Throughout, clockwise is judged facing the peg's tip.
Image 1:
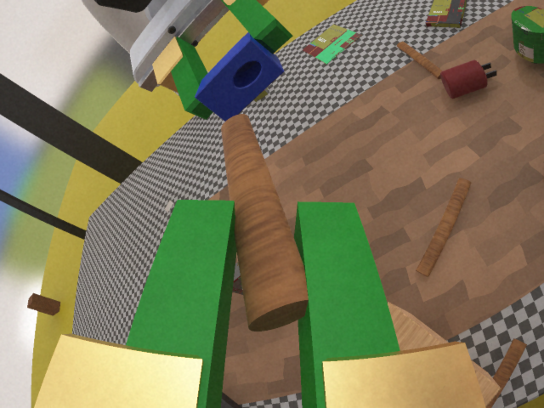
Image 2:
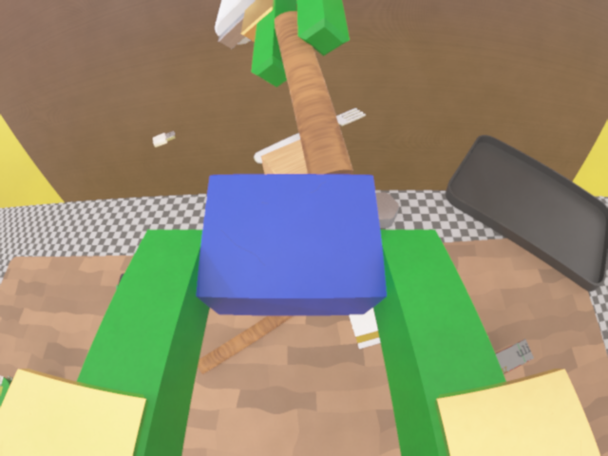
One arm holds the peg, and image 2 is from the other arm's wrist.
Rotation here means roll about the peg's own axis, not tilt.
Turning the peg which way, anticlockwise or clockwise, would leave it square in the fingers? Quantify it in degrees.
27.7 deg anticlockwise

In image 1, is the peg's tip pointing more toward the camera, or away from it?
Away
